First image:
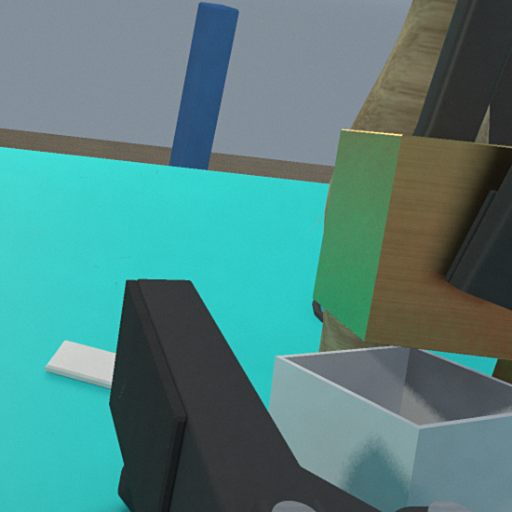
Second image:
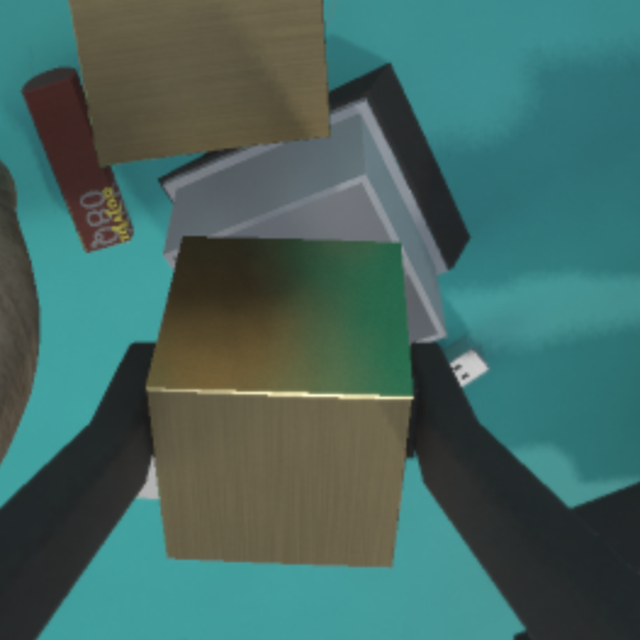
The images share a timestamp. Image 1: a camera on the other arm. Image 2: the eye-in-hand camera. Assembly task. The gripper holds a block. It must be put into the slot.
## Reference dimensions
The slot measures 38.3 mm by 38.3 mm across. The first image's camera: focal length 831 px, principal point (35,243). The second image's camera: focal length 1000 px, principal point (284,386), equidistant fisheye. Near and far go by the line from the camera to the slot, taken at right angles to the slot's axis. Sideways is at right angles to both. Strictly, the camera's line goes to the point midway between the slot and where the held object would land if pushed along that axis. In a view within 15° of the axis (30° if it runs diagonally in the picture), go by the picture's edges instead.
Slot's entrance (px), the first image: (414,380)
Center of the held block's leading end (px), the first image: (422,328)
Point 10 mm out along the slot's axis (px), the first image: (421,335)
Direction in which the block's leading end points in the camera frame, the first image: [-0.11, 0.98, 0.17]
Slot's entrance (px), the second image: (309,296)
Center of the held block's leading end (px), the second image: (290,325)
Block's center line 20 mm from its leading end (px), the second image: (285,397)
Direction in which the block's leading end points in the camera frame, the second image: [0.05, -0.65, 0.76]
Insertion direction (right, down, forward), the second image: [0.02, -0.69, 0.73]
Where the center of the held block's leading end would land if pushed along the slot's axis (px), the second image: (291,289)
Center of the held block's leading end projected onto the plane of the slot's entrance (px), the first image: (415,375)

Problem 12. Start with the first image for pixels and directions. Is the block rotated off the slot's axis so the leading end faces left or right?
Left

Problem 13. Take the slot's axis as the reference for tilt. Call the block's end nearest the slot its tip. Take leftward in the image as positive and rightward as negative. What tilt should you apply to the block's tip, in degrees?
-1.7°

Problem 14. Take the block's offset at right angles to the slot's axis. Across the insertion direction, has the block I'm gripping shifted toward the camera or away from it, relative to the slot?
It has shifted away from the camera.

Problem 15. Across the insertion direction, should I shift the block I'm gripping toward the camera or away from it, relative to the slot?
I should shift it toward the camera.

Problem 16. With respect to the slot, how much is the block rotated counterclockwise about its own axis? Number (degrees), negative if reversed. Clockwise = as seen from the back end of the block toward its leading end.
-26.0

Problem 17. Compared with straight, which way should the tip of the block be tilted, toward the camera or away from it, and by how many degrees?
Away from the camera, 2.4°

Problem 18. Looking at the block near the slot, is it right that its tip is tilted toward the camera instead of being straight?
Yes
